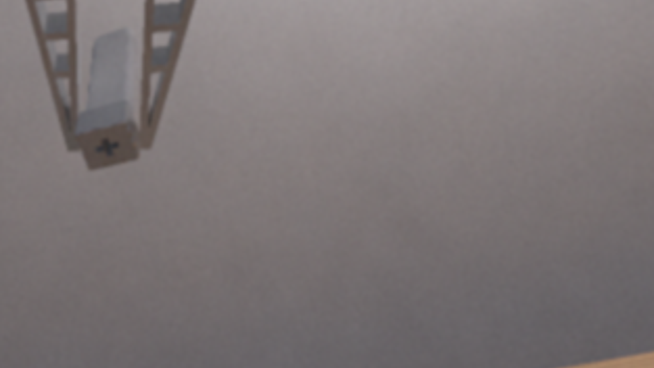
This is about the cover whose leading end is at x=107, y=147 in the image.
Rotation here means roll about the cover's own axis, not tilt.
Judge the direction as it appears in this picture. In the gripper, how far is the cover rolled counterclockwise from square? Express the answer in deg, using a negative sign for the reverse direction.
16
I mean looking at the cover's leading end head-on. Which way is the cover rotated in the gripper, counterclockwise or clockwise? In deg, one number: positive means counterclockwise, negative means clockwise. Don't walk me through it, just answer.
16
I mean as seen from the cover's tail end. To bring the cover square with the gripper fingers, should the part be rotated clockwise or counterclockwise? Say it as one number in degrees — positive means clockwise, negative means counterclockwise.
-16
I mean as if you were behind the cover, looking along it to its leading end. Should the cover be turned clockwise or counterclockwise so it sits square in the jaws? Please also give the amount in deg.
Counterclockwise, 16°
